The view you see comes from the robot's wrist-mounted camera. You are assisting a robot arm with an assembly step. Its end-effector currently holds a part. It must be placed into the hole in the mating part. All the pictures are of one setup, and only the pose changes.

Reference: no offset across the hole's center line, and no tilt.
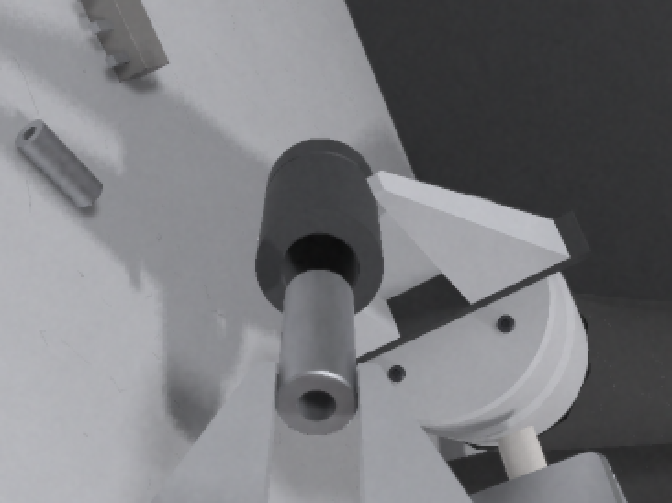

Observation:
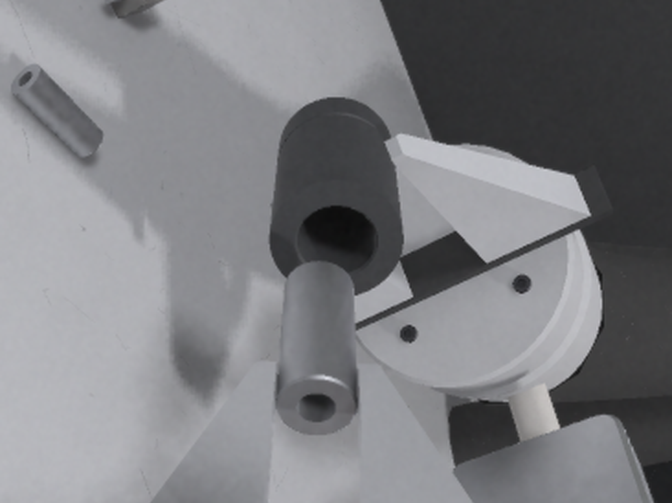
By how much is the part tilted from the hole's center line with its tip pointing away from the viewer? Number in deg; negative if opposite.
0

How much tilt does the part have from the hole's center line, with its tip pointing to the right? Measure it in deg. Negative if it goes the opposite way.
0

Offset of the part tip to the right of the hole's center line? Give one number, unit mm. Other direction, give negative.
-2.7

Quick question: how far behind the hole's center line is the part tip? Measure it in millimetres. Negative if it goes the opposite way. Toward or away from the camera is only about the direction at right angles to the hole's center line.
3.9
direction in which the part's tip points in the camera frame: [0.00, -0.70, 0.72]

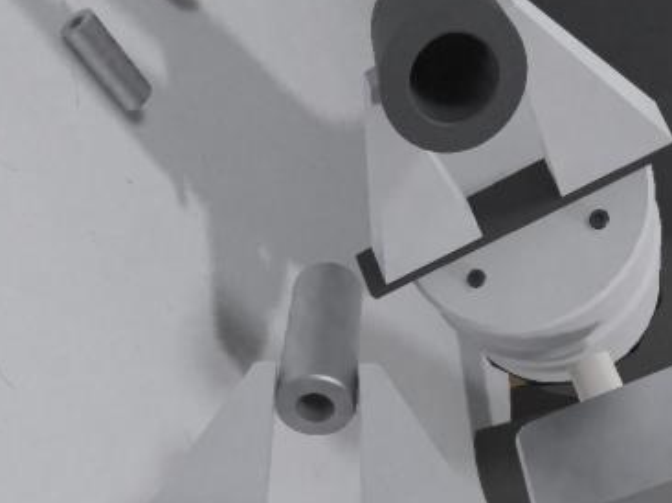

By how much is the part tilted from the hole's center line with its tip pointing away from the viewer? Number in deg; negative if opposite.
-3

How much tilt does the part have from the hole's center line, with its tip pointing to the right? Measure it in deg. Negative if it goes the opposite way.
4

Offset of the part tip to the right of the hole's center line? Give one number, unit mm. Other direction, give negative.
-23.2

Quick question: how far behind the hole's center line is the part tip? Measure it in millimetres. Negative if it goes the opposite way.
25.1
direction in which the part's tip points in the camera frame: [0.06, -0.69, 0.72]

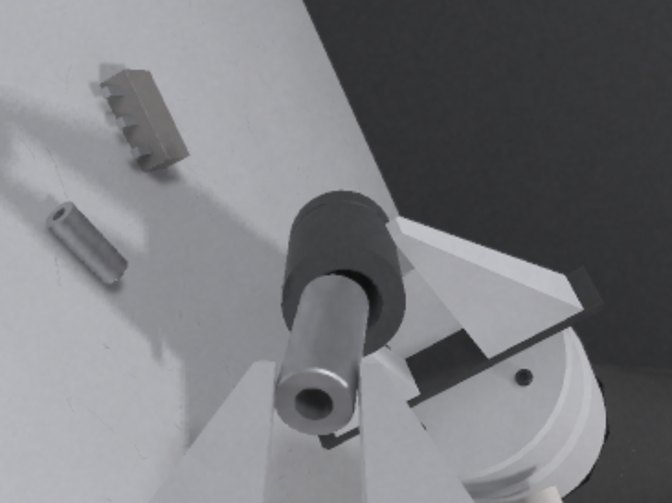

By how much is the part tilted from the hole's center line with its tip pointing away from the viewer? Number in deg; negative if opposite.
-4

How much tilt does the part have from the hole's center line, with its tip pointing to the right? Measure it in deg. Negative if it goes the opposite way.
6

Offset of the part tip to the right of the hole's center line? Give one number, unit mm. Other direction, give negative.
-1.6

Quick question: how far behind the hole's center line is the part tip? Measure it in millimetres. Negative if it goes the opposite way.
-4.6
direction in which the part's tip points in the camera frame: [0.10, -0.60, 0.79]

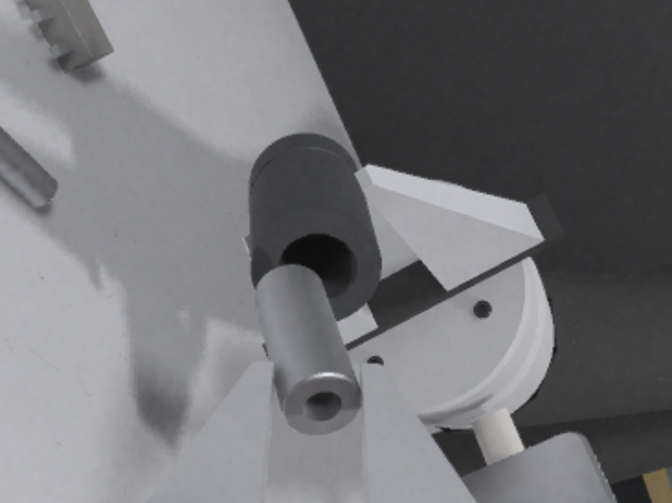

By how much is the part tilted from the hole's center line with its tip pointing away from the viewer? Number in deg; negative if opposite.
-2

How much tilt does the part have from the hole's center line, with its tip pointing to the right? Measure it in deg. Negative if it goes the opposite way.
-7

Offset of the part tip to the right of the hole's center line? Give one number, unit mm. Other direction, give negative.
-4.9
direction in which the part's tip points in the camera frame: [-0.21, -0.67, 0.71]

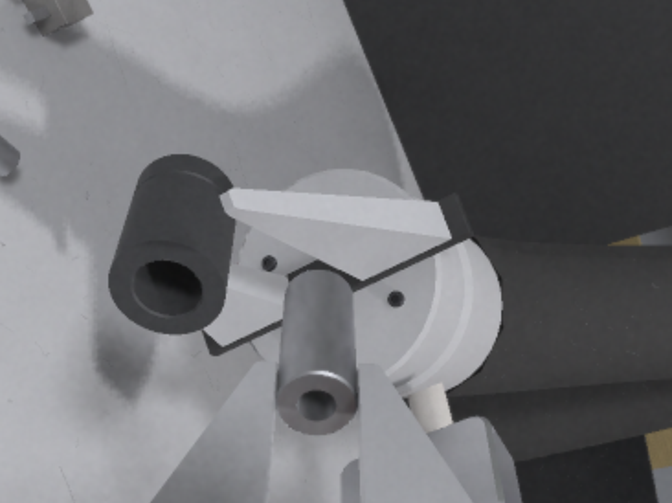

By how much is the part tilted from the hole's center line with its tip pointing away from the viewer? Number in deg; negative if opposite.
6

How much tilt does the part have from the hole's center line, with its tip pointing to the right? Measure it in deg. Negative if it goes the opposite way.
2

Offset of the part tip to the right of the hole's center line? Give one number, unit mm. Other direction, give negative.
26.0

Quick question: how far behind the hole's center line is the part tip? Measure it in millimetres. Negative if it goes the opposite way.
-17.4
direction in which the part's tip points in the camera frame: [0.00, -0.64, 0.77]

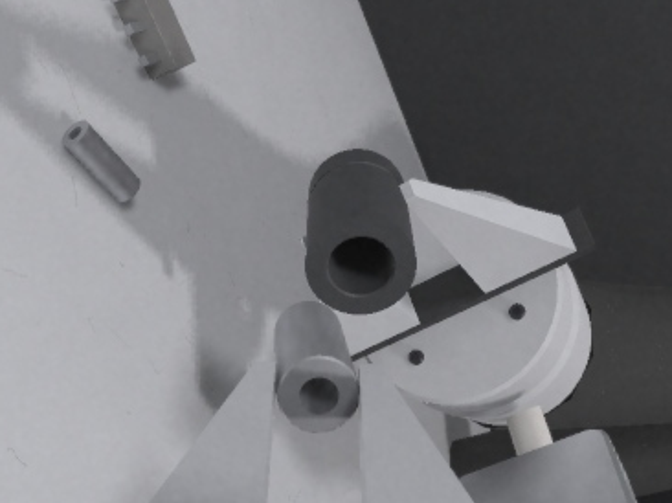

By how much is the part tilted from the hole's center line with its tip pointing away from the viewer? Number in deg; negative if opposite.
17

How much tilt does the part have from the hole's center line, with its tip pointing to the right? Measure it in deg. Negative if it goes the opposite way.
-5

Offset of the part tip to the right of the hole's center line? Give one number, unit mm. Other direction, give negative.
-9.5

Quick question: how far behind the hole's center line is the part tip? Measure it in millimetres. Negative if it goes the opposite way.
-4.6
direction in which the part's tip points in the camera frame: [-0.08, -0.41, 0.91]

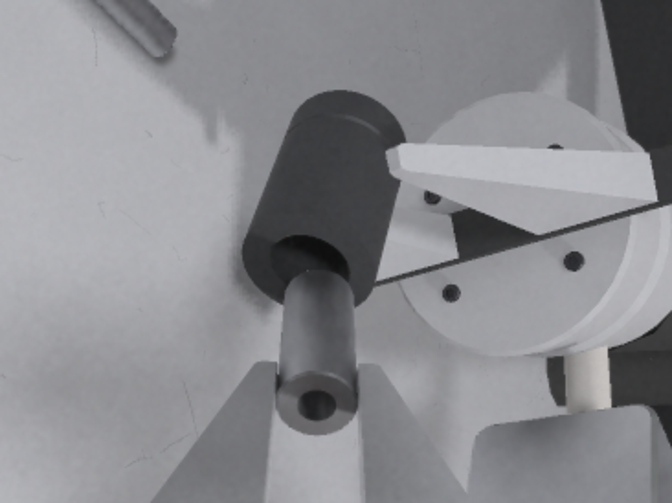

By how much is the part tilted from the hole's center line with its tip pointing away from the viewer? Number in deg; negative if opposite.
19

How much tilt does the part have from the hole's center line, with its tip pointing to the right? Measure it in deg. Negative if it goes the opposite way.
-8

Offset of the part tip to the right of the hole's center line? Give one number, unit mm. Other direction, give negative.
3.2

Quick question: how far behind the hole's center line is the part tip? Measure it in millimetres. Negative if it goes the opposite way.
2.8
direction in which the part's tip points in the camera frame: [0.00, -0.64, 0.77]
